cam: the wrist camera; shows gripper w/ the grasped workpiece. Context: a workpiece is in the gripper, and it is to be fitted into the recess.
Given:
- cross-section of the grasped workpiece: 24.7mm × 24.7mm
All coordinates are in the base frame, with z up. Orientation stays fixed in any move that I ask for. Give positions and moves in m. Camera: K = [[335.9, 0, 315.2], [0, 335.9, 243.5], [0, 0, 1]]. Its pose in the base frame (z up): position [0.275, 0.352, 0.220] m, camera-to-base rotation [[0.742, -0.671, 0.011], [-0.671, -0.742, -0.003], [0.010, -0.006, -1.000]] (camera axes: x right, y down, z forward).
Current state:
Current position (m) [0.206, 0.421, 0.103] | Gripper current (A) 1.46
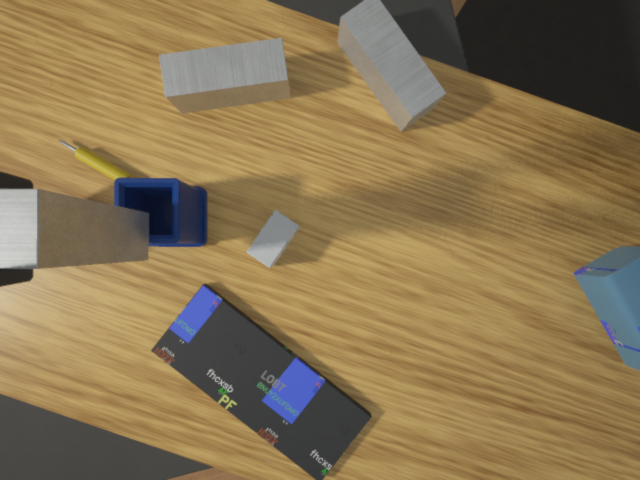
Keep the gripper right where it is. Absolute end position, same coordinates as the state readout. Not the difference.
[0.206, 0.421, 0.103]
